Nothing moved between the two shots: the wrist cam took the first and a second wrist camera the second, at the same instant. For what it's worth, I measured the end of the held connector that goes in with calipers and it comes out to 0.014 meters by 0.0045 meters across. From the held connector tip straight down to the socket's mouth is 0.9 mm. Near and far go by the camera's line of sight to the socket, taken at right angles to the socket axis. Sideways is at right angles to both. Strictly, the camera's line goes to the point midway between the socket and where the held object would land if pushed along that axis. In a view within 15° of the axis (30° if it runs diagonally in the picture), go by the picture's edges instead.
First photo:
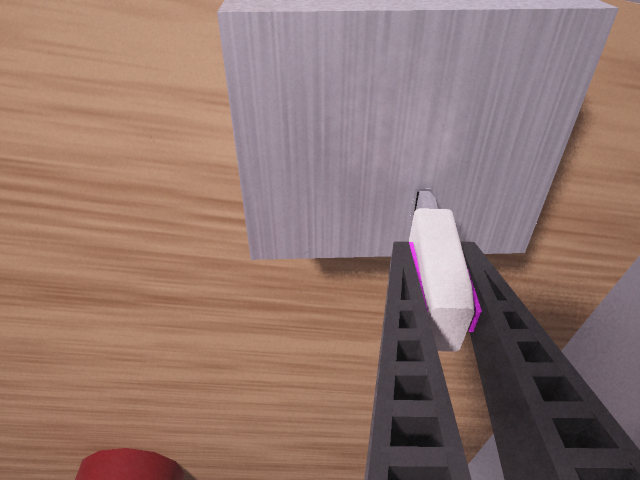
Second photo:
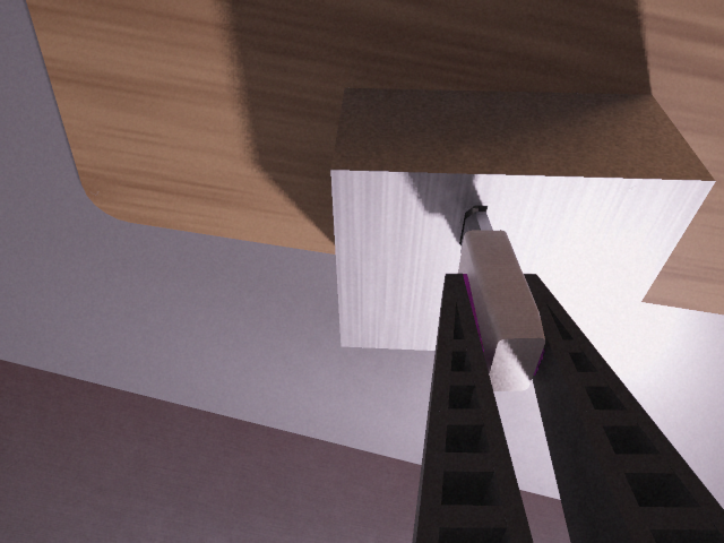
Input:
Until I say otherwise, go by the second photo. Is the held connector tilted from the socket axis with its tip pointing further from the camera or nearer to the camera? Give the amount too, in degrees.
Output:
Further, 3°
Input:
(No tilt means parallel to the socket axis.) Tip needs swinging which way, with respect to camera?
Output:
Toward the camera.
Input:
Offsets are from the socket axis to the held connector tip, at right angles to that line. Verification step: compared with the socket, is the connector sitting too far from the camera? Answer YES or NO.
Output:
YES
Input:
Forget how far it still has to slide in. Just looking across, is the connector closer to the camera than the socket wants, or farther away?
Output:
farther away
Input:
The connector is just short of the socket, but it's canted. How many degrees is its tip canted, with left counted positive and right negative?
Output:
+6°
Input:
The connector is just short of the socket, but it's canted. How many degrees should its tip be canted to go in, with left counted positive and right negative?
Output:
-6°
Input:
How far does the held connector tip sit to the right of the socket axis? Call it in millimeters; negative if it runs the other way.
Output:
-0.3
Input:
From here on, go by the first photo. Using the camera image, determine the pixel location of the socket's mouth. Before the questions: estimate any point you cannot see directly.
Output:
(422, 213)
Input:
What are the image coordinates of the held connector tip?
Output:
(423, 211)
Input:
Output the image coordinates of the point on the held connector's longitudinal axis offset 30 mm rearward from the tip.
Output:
(440, 296)
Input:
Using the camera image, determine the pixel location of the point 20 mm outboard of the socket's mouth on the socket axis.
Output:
(440, 261)
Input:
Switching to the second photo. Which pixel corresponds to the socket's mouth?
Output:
(472, 228)
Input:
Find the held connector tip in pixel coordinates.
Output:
(472, 235)
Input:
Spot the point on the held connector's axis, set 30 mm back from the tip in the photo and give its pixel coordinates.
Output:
(501, 328)
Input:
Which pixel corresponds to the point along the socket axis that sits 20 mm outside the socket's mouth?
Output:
(481, 291)
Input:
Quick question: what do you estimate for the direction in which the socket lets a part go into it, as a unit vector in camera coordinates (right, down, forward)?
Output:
[0.05, -0.72, 0.69]
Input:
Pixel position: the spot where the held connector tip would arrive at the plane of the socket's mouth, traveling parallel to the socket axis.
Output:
(471, 232)
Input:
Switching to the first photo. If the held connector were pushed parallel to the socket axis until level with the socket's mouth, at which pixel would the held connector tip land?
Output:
(423, 209)
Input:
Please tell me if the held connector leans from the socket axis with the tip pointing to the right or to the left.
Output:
Right
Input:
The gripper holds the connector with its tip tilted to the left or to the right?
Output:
The tip is tilted to the right.
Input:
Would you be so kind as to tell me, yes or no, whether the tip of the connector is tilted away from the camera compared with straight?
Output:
No
